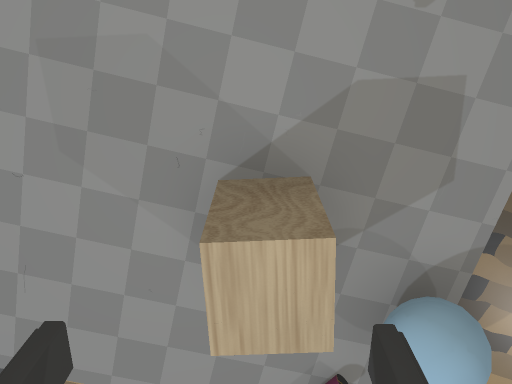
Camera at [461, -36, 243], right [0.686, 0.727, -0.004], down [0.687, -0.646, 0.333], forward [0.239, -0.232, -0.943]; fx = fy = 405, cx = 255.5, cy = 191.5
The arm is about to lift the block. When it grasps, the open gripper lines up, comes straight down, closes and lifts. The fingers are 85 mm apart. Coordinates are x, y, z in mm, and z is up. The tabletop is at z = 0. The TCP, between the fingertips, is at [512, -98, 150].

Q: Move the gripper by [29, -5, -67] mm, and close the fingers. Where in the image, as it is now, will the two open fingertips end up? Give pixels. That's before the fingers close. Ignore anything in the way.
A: [177, 288] and [362, 290]

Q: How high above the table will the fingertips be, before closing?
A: 82 mm

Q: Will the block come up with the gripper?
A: Yes

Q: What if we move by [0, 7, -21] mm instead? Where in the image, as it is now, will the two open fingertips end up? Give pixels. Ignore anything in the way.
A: [111, 289] and [369, 291]

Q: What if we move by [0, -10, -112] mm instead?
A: [147, 215] and [302, 216]

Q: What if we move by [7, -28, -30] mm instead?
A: [73, 341] and [301, 343]

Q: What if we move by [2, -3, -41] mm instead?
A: [115, 278] and [338, 280]

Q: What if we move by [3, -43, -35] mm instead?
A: [46, 348] and [263, 350]

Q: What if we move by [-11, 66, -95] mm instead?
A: [230, 107] and [414, 109]
